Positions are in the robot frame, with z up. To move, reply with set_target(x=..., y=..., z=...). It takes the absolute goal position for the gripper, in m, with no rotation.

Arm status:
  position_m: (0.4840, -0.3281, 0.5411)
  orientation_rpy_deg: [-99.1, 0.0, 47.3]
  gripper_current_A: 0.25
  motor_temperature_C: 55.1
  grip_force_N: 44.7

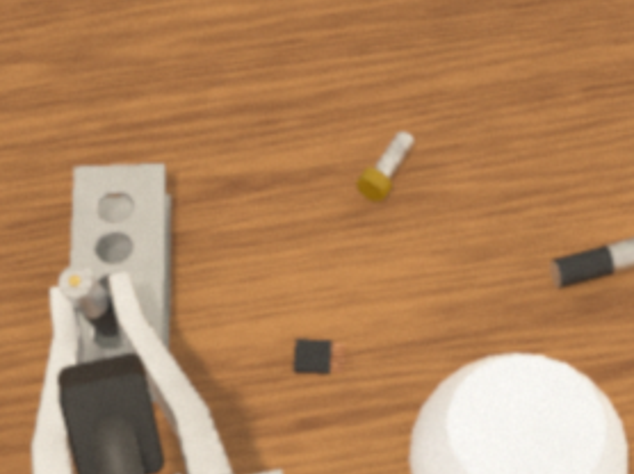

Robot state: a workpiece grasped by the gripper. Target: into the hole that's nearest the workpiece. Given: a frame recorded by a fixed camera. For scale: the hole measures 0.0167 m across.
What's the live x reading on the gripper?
0.4840 m
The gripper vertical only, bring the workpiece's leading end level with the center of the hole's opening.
set_target(x=0.4840, y=-0.3281, z=0.5309)
